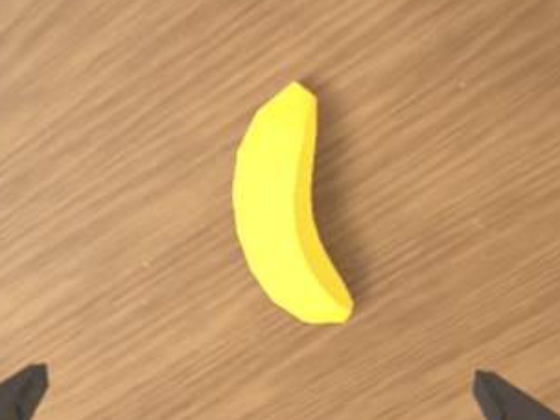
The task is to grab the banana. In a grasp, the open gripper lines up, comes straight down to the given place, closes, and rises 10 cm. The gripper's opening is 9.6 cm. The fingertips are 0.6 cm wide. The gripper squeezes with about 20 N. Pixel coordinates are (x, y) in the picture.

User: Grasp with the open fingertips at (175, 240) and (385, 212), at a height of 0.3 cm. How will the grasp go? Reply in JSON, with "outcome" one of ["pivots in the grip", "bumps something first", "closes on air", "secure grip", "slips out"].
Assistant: {"outcome": "secure grip"}
